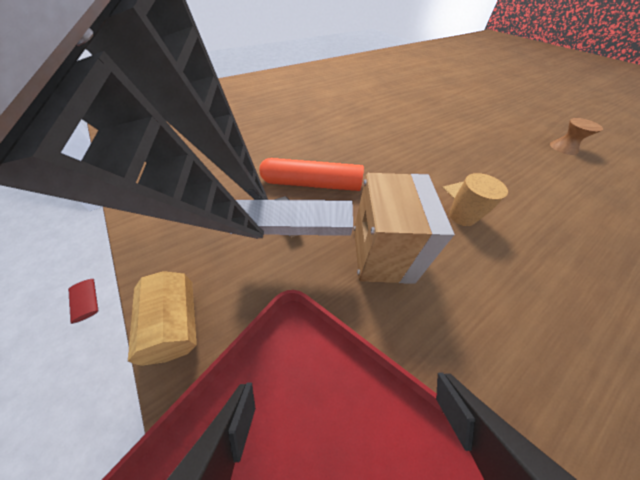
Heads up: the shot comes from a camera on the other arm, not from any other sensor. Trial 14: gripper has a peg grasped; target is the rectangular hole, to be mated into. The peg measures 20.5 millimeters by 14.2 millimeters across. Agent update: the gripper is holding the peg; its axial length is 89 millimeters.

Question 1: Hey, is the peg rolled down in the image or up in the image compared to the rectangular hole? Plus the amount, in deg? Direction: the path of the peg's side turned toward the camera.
down, 14.2°
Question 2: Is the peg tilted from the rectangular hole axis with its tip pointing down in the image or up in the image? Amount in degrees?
up, 1.4°
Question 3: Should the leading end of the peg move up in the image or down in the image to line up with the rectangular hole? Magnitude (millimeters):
down, 4.8 mm
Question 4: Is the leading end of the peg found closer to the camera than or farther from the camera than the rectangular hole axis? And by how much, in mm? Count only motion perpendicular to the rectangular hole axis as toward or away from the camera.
Unclear from this view: probably between 16.0 mm closer and 0.0 mm. A closer look or another angle would help.
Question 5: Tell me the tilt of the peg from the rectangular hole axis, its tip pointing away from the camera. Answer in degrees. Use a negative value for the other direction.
-1.7
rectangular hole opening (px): [365, 225]
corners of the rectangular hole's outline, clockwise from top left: [365, 209], [368, 230], [364, 242], [362, 221]
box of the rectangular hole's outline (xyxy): [362, 209, 368, 242]
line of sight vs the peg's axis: 83.3°
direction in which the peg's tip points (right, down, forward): [1.00, 0.01, -0.02]
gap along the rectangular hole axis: 11.9 mm
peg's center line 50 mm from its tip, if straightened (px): [281, 216]
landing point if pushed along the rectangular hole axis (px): [367, 219]
